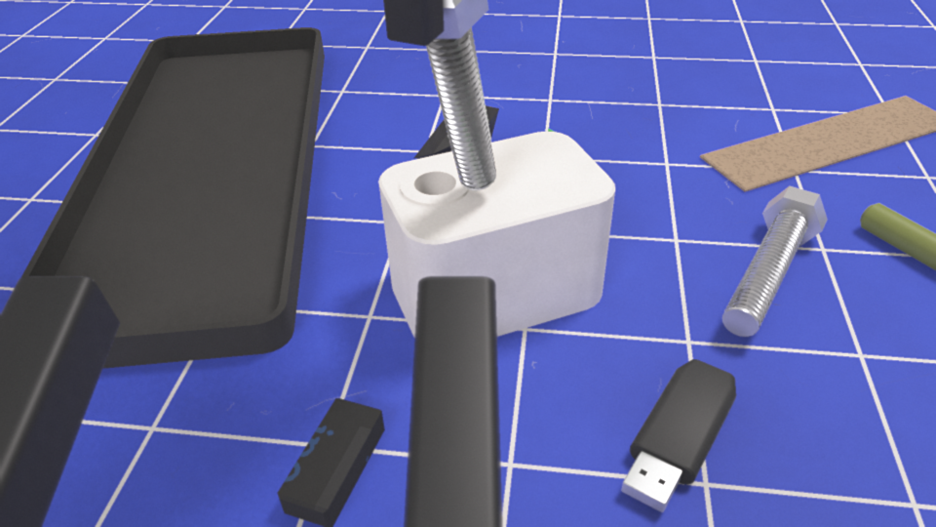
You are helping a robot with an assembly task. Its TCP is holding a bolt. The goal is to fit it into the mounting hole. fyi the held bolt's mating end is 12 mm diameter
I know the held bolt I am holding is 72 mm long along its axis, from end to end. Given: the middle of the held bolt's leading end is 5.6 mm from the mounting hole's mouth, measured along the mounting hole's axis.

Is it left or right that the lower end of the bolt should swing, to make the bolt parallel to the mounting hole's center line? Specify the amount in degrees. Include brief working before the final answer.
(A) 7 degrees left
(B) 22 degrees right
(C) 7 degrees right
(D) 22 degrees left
Lower end at (478, 176)
50 mm back along its center line: (451, 50)
If it were straight, that would be at (474, 15)
The difference has a component of 25.3 px left
At about 3.94 px/mm, that's 25.3 / 3.94 = 6.4 mm
Its top leans asin(6.4 / 50) = 7° that way, so its lower end points right
=> A

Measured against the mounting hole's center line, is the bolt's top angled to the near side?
Yes

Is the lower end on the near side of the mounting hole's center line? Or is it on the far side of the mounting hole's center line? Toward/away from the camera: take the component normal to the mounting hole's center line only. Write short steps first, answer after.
Lower end at (478, 176), mounting hole at (435, 183)
Gap along the axis ≈ 5.6 mm
Pushed straight in, it lands at (478, 191)
Its miss has a component of 10.5 px to the near side
Scale that way ≈ 1.82 px/mm
Offset = 10.5 / 1.82 = 5.8 mm
=> Near side

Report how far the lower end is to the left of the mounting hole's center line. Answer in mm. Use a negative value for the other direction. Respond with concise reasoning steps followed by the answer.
Lower end at (478, 176), mounting hole at (435, 183)
Gap along the axis ≈ 5.6 mm
Pushed straight in, it lands at (478, 191)
Its miss has a component of 42.7 px right
Scale that way ≈ 3.2 px/mm
Offset = 42.7 / 3.2 = 13.3 mm
=> -13.3

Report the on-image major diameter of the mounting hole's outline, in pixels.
42

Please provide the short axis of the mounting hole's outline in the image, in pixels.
24

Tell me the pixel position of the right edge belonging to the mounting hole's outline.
(456, 182)

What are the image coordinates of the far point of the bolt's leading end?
(476, 162)

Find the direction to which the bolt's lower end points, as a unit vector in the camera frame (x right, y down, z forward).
[0.14, 0.52, 0.84]

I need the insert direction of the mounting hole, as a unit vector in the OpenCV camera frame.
[0.02, 0.76, 0.65]
